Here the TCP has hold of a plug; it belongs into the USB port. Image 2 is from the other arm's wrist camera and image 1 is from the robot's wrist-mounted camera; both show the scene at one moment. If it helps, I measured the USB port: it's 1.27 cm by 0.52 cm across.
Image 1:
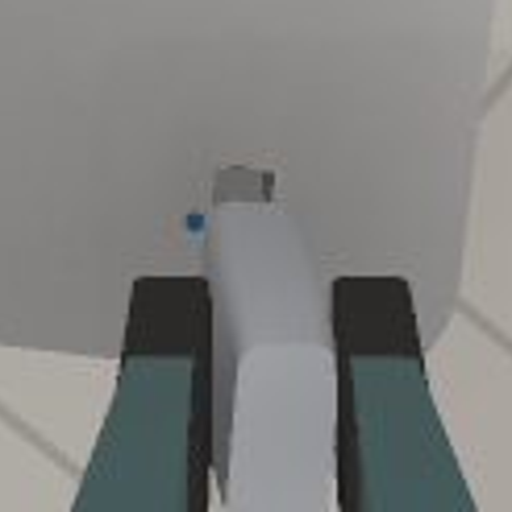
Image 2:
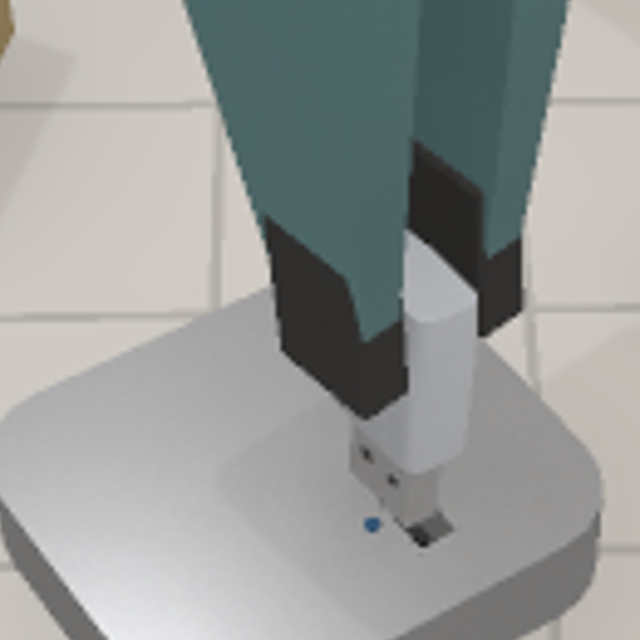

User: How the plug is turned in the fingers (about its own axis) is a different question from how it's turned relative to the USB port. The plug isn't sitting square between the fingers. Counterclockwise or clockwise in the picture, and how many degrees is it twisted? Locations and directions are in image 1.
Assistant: Clockwise, 6°
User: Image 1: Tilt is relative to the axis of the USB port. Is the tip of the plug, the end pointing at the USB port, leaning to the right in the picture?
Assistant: No
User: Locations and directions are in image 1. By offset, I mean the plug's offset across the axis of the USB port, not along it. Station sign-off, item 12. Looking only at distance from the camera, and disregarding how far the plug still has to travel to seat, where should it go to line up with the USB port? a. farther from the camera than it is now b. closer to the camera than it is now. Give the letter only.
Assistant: a
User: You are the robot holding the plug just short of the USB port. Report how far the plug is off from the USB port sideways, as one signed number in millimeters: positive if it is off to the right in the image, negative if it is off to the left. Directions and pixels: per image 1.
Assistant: -1.4 mm
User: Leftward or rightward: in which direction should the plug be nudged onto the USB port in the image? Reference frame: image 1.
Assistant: Rightward
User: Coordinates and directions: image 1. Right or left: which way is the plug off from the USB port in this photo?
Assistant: It's off to the left.
